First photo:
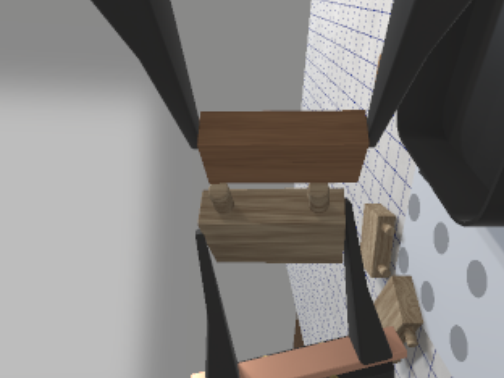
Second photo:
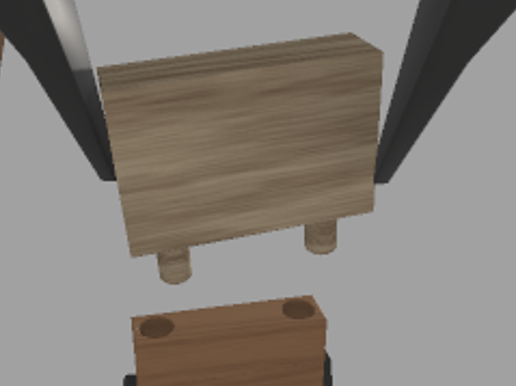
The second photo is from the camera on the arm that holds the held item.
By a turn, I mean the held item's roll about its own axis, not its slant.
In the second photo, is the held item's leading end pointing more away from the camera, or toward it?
away
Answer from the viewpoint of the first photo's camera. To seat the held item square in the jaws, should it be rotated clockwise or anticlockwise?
anticlockwise
